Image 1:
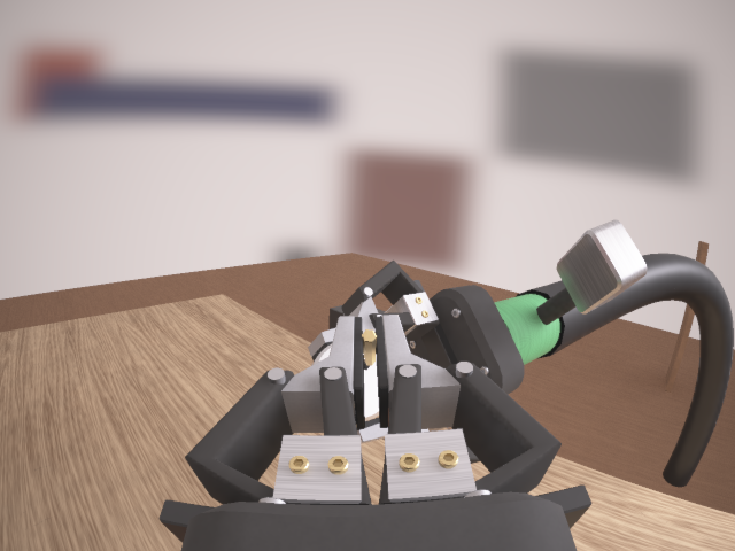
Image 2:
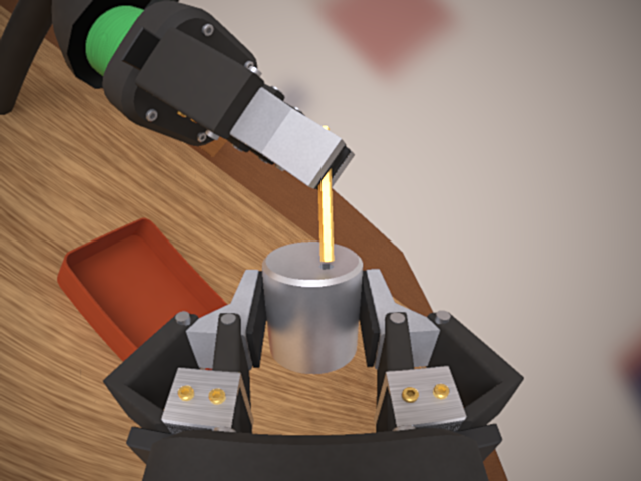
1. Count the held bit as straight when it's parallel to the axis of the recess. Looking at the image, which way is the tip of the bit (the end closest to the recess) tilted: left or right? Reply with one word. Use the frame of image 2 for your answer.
right
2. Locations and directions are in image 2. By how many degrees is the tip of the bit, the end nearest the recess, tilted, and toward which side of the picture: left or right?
2° to the right
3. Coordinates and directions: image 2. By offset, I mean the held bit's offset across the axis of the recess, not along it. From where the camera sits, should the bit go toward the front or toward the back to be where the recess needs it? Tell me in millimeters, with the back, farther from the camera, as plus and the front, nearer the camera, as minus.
+1.7 mm
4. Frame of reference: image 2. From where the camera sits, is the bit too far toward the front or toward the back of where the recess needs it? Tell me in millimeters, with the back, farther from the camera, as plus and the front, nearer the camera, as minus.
-1.7 mm
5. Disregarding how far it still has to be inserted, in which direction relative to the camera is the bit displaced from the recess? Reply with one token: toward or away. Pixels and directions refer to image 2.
toward
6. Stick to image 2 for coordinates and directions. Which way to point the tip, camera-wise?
Away from the camera.
